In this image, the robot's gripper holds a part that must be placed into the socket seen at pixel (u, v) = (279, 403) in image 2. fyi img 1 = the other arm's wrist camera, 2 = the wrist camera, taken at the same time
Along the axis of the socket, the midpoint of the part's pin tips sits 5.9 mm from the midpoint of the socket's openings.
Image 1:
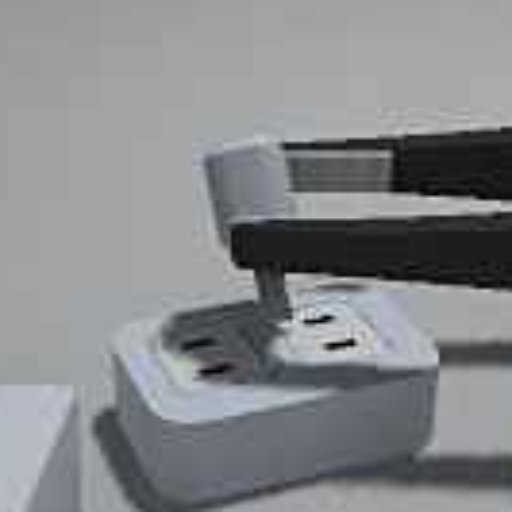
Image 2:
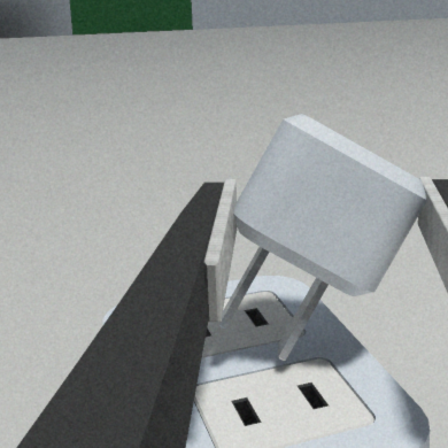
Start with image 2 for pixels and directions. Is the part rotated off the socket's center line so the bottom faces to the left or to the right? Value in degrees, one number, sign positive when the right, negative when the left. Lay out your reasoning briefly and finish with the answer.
Bottom at (251, 338)
30 mm back along its center line: (328, 202)
If it were straight, that would be at (246, 190)
The difference has a component of 82.6 px to the right
At about 5.38 px/mm, that's 82.6 / 5.38 = 15.4 mm
Its tail end leans asin(15.4 / 30) = 31° that way, so its bottom points to the left
Final answer: -31
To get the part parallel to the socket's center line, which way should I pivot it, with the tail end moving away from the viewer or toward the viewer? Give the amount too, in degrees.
13 deg toward
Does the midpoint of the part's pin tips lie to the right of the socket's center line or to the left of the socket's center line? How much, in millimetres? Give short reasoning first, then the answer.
Bottom at (251, 338), socket at (279, 403)
Gap along the axis ≈ 5.9 mm
Pushed straight in, it lands at (252, 365)
Its miss has a component of 26.4 px to the left
Scale that way ≈ 5.38 px/mm
Offset = 26.4 / 5.38 = 4.9 mm
Final answer: 4.9 mm left
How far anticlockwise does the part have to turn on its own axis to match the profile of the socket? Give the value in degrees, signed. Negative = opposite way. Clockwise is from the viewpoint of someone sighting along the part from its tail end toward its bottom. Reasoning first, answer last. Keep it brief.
Across its bottom, its midline runs from (219, 321) to (283, 356)
Matched to the socket, that would run from (220, 326) to (280, 350)
So it's rolled about 22° clockwise
Final answer: +22
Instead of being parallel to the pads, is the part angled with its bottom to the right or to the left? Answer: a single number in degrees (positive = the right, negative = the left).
-30
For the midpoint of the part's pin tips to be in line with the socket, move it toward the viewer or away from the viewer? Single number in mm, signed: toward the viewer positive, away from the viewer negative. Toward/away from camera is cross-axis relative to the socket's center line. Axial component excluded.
+12.3
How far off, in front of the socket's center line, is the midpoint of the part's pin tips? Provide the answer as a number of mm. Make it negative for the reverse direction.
-12.3
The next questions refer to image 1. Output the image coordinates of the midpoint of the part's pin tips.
(280, 322)
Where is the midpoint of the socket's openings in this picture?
(329, 332)
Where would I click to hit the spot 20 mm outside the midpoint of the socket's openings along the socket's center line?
(331, 258)
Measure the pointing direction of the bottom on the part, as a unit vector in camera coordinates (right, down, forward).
[0.21, 0.98, -0.02]
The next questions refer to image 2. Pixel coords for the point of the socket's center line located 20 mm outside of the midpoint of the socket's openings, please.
(277, 301)
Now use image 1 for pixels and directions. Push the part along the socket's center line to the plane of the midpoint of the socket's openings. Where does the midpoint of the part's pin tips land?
(279, 343)
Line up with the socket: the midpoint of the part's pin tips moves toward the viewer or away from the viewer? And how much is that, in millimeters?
5.8 mm away
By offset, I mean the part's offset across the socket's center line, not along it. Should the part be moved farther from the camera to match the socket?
Yes
